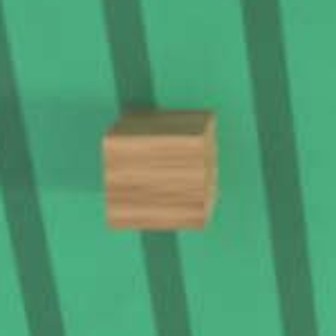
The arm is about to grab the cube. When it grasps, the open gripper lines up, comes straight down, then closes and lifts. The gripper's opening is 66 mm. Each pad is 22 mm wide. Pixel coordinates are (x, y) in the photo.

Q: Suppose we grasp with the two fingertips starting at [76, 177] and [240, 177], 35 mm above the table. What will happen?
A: It's held firmly, and lifts cleanly.
